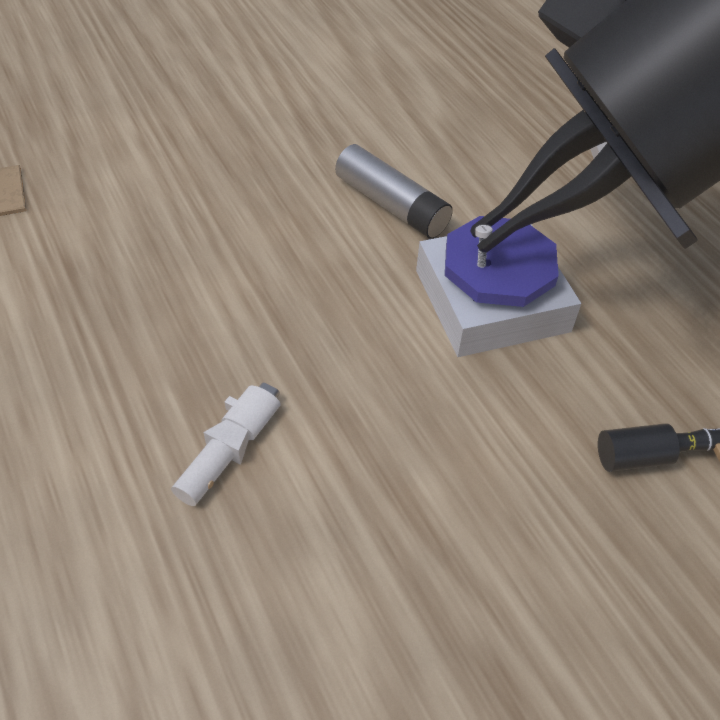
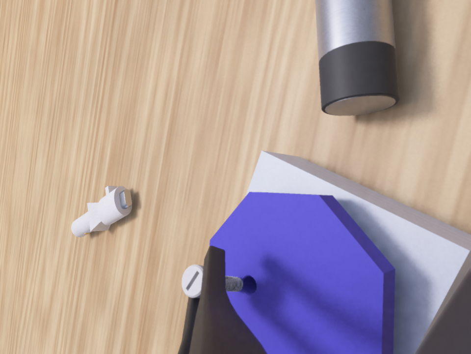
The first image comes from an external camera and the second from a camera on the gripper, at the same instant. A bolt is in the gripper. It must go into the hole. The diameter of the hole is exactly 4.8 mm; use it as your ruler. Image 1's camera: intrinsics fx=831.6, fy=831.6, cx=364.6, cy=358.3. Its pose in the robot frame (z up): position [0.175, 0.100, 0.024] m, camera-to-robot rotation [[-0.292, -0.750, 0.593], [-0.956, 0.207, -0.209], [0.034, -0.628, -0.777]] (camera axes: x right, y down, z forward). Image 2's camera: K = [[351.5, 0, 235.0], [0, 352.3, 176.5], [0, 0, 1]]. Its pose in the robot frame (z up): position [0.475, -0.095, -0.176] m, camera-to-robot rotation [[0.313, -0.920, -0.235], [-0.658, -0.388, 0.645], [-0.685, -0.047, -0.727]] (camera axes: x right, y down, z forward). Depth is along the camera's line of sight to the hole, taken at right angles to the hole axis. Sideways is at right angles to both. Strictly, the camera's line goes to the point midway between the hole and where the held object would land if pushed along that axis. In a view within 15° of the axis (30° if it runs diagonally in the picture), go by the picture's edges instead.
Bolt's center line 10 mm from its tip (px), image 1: [482, 246]
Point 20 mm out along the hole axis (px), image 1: [492, 230]
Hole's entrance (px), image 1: [486, 262]
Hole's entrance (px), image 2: [249, 285]
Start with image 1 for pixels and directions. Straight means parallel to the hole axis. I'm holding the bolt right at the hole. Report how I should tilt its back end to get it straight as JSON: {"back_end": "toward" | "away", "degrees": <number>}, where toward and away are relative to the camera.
{"back_end": "toward", "degrees": 14}
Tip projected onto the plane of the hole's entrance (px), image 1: [481, 266]
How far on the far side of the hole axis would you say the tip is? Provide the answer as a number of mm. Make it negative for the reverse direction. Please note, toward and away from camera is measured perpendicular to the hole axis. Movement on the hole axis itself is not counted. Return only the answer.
-3
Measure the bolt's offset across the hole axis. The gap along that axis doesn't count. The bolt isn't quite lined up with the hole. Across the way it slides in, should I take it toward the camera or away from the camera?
away
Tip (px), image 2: [237, 284]
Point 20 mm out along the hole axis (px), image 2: [193, 300]
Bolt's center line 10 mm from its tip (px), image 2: [216, 282]
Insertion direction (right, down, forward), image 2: [0.69, 0.05, 0.73]
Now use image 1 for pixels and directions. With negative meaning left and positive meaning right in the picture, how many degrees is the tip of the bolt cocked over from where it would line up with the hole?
6°
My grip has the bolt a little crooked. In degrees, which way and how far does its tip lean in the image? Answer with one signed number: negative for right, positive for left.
-6°
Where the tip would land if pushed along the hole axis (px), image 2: [239, 284]
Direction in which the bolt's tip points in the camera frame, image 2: [0.56, 0.28, 0.78]
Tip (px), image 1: [481, 265]
